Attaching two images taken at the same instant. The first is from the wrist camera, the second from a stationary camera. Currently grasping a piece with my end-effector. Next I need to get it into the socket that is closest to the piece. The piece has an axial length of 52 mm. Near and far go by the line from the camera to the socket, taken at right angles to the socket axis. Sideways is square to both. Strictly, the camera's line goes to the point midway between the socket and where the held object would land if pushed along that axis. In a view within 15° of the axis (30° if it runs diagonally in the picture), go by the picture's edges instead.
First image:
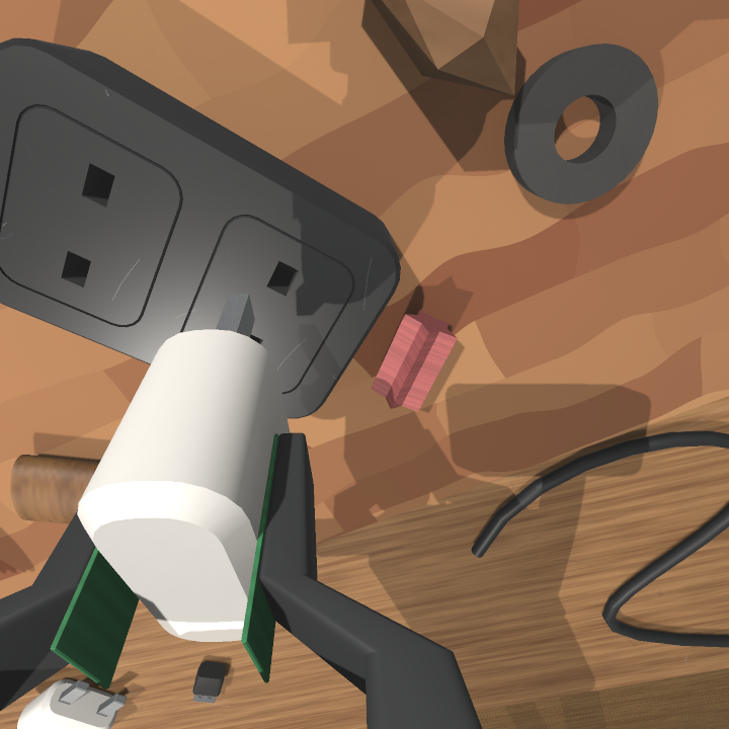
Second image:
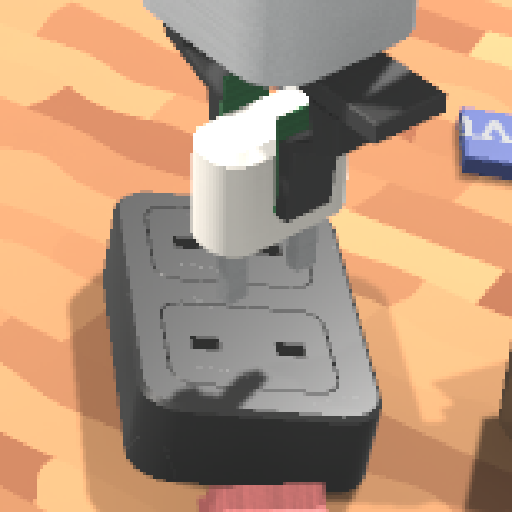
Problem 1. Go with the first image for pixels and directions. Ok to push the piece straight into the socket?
Not yet. Swing the piece's rear end 3 degrees left and 9 degrees towards the camera, pivoting on its tip. Roll it 32 degrees clockwise, as seen from its rear end. Shift the piece 0.0012 m away from the camera. Then slide it straight in.
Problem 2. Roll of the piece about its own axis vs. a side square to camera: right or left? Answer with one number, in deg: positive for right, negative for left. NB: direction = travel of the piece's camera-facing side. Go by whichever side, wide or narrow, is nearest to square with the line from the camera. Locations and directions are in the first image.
-22
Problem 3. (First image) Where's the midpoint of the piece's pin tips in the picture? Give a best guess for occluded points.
(252, 348)
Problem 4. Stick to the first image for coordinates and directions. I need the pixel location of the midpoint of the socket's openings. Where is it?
(264, 314)
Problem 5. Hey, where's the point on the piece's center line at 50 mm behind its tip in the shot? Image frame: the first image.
(192, 580)
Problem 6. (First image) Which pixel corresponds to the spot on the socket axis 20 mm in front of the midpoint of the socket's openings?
(251, 351)
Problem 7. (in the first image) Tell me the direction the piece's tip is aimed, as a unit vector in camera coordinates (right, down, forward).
[-0.02, -0.64, 0.77]
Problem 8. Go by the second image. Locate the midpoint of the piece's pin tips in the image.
(266, 281)
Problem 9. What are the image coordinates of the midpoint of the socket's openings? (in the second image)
(248, 346)
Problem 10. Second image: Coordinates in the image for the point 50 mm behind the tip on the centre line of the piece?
(271, 121)
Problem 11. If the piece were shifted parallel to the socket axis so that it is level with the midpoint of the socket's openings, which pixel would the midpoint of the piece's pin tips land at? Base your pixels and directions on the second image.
(252, 346)
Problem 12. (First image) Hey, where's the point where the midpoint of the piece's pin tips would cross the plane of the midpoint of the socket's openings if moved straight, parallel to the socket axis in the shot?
(266, 310)
